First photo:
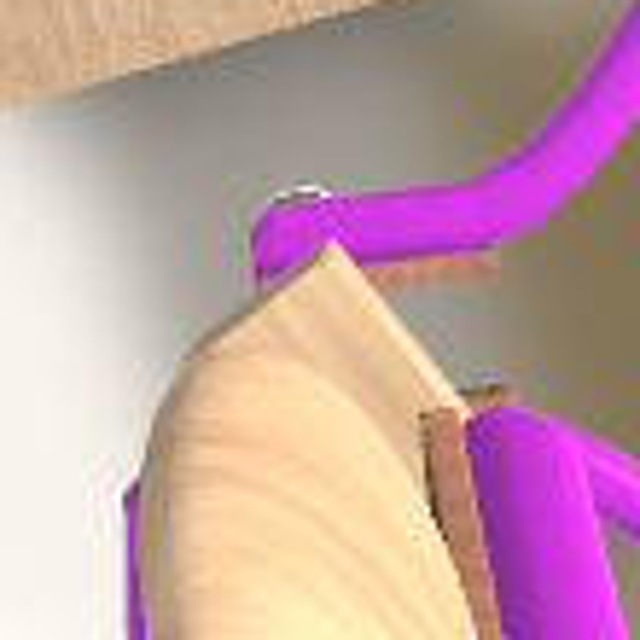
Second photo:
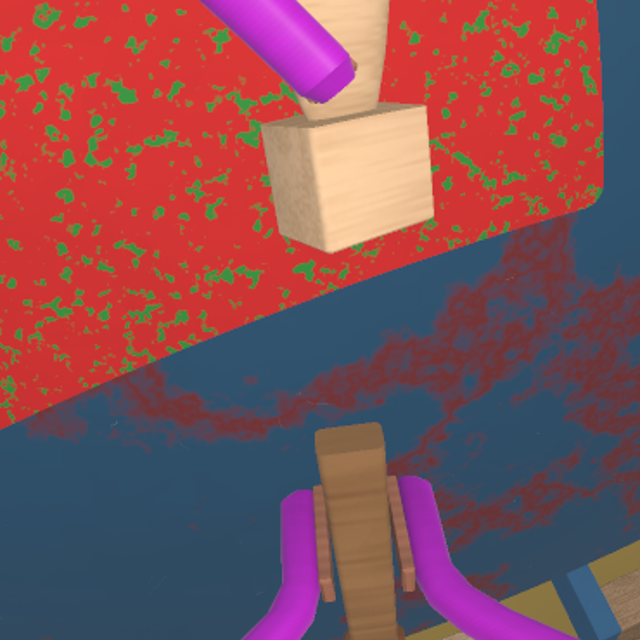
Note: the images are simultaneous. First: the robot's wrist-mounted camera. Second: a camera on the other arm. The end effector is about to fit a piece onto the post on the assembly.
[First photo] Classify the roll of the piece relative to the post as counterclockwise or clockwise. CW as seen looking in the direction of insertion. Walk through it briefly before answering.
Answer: Across its leading end, its midline runs from [265, 445] to [409, 333]
Matched to the post, that would run from [246, 401] to [428, 378]
So it's rolled about 31° counterclockwise
=> counterclockwise

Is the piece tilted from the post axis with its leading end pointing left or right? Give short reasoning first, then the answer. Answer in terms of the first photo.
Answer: Leading end at [337, 389]
30 mm back along its center line: [327, 508]
If it were straight, that would be at [352, 494]
The difference has a component of 24.8 px left
At about 23.65 px/mm, that's 24.8 / 23.65 = 1.0 mm
Its rear end leans asin(1.0 / 30) = 2° that way, so its leading end points right
=> right

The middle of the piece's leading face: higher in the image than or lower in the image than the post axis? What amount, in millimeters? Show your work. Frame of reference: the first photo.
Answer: Leading end at [337, 389], post at [308, 379]
Gap along the axis ≈ 32.5 mm
Pushed straight on, it lands at [327, 324]
Its miss has a component of 54.6 px up in the image
Scale that way ≈ 13.42 px/mm
Offset = 54.6 / 13.42 = 4.1 mm
=> higher, 4.1 mm

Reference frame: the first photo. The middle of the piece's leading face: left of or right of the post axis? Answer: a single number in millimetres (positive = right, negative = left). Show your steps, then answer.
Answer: Leading end at [337, 389], post at [308, 379]
Gap along the axis ≈ 32.5 mm
Pushed straight on, it lands at [327, 324]
Its miss has a component of 19.3 px right
Scale that way ≈ 13.54 px/mm
Offset = 19.3 / 13.54 = 1.4 mm
=> 1.4

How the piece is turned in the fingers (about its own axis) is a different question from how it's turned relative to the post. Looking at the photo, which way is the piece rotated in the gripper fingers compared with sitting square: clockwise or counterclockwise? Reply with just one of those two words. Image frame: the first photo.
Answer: counterclockwise

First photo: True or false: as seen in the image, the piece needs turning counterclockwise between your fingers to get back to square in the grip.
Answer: False

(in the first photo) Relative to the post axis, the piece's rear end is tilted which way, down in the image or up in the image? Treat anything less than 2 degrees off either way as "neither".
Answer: neither

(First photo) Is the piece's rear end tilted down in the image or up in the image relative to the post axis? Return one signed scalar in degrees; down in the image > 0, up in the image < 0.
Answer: 1

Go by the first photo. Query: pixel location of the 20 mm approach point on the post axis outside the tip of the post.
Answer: [310, 423]

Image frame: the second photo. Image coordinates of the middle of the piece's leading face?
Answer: [356, 225]

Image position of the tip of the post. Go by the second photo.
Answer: [349, 438]

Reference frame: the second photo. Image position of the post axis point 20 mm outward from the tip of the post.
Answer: [333, 317]

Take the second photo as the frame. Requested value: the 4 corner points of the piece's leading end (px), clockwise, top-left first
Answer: [277, 235], [378, 202], [437, 218], [329, 255]

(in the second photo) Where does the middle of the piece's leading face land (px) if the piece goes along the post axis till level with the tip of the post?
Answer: [377, 443]

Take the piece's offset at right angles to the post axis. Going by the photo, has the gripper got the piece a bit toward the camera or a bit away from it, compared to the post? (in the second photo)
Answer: A bit toward the camera, 1.8 mm.
